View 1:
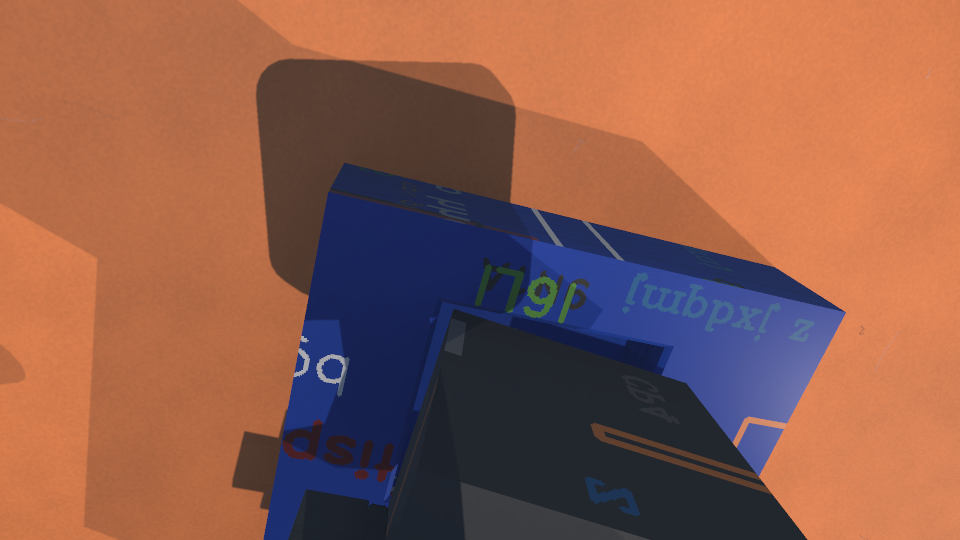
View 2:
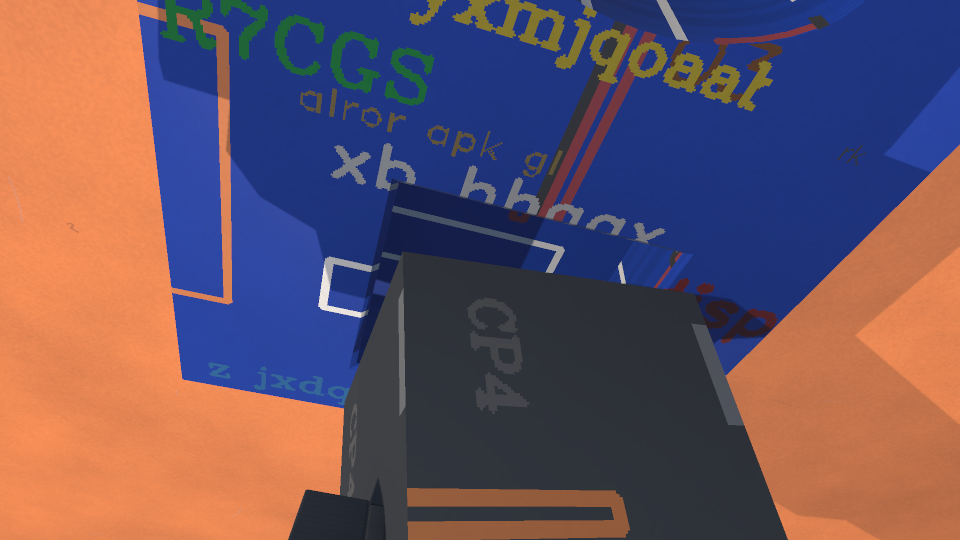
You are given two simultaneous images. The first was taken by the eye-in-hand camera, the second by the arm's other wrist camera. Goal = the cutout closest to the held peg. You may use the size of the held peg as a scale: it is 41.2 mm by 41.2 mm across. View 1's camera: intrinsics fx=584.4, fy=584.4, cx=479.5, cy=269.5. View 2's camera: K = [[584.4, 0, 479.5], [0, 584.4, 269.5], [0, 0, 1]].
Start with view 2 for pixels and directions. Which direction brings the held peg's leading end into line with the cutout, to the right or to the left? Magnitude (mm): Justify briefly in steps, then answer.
Leading end at (502, 353), cutout at (501, 318)
Gap along the axis ≈ 7.1 mm
Pushed straight in, it lands at (502, 318)
Its miss has a component of 1.5 px to the right
Scale that way ≈ 6.18 px/mm
Offset = 1.5 / 6.18 = 0.2 mm
Final answer: 0.2 mm left
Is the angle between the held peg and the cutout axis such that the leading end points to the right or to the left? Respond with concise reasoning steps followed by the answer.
Leading end at (502, 353)
20 mm back along its center line: (520, 486)
If it were straight, that would be at (502, 477)
The difference has a component of 18.5 px to the right
At about 7.66 px/mm, that's 18.5 / 7.66 = 2.4 mm
Its rear end leans asin(2.4 / 20) = 7° that way, so its leading end points to the left
Final answer: left
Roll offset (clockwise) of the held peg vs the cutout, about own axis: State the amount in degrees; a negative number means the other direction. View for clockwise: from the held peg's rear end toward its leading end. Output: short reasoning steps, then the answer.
Across its leading end, its midline runs from (368, 340) to (618, 364)
Matched to the cutout, that would run from (366, 344) to (622, 360)
So it's rolled about 3° clockwise
Final answer: 3
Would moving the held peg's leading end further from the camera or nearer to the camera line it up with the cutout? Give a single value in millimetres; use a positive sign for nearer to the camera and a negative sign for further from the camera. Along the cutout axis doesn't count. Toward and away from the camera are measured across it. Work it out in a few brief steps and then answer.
View 2: leading end at (502, 353), cutout at (501, 318)
View 1: leading end at (530, 451), cutout at (524, 426)
Let g be the gap along the axis, d the offset away from view 2's camera, and s the offset to the right in view 2
s ≈ 0.2 mm
In view 2 it looks 5.3 mm out along the axis: 0.76 g + 0.66 d = 5.3
In view 1 it looks 4.4 mm out along the axis: 0.62 g - 0.77 d - 0.17 s = 4.4
Solving: g = 7.0 mm, d = -0.1 mm
Final answer: -0.1
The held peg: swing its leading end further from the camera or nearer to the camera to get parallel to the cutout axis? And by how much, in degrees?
9° further
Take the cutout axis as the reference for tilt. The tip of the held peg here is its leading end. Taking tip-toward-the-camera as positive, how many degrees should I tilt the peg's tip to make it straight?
-9 degrees
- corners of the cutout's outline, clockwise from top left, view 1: (442, 304), (667, 349), (591, 525), (389, 498)
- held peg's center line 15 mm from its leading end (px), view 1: (536, 504)
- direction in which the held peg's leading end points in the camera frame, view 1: [0.02, -0.23, 0.97]
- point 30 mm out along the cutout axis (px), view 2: (500, 499)
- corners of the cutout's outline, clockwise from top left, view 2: (398, 186), (684, 257), (572, 408), (355, 367)
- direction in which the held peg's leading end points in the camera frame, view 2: [-0.09, -0.80, 0.60]
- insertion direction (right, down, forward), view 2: [0.03, -0.70, 0.72]
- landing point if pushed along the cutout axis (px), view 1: (523, 426)
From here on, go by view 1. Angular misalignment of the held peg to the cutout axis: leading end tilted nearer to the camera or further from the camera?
further
